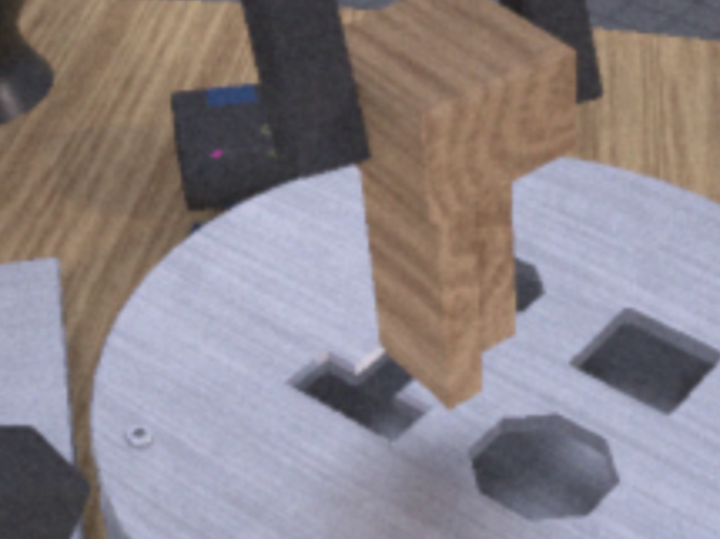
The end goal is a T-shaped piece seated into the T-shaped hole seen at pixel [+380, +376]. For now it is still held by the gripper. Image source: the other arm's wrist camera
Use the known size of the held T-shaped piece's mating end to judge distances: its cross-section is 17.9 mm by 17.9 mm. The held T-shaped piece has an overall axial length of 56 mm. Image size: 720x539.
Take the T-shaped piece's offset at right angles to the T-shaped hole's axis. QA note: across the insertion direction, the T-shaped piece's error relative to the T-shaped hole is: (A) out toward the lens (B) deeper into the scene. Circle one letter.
A
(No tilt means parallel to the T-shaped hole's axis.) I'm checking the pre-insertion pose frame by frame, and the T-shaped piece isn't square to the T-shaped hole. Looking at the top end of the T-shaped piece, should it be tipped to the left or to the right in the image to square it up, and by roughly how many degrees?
To the right, about 5.4°
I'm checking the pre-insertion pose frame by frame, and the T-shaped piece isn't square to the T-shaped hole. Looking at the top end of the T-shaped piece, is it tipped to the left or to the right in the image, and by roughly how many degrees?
To the left, about 5.4°
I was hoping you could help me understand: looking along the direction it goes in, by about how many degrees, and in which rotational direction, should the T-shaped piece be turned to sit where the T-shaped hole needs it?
16.7° counterclockwise
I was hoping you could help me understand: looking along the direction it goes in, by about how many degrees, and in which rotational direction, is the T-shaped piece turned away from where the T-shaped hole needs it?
16.7° clockwise
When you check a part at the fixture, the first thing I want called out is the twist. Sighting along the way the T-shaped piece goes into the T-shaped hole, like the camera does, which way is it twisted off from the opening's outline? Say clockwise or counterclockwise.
clockwise
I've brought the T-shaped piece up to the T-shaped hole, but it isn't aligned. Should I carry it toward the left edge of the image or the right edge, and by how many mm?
The left edge, 12.5 mm
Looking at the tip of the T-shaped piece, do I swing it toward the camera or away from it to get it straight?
Toward
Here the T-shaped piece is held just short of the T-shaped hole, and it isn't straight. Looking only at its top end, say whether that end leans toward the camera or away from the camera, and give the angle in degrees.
Toward the camera, 4.0°
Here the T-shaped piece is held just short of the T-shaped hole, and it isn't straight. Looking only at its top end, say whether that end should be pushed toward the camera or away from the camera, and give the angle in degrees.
Away from the camera, 4.0°
